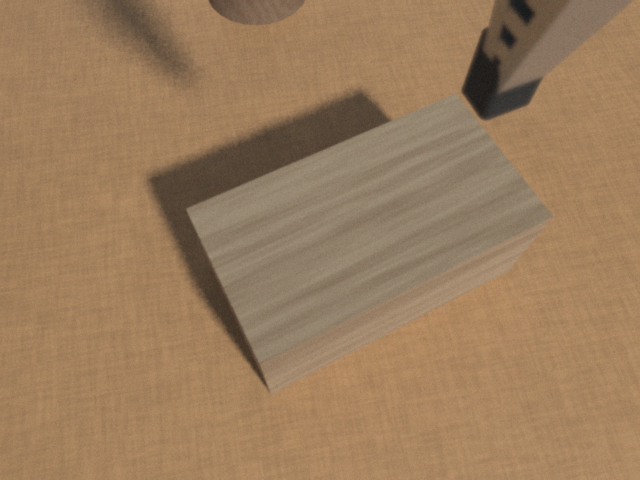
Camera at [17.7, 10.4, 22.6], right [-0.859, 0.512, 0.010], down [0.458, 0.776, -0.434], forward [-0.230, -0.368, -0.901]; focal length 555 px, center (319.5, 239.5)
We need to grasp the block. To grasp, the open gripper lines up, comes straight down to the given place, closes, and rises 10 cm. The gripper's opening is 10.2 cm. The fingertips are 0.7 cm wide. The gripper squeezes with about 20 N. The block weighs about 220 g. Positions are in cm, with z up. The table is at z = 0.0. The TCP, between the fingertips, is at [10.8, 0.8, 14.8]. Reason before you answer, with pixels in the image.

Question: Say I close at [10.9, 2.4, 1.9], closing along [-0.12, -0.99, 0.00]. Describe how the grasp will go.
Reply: Open fingertips: [307, 139] and [414, 341]
Their height above the table: 1.9 cm
Way in: clear.
The fingers overlap it by 3.2 cm from their tips.
Width at the pads: 6.2 cm
Once gripped, the pads press on it head-on.
Weight: about 220 g
Center of mass: [363, 243], 0.2 cm horizontally from the middle of where it's gripped
The pads can hold that.
Answer: It's held firmly, and lifts cleanly.
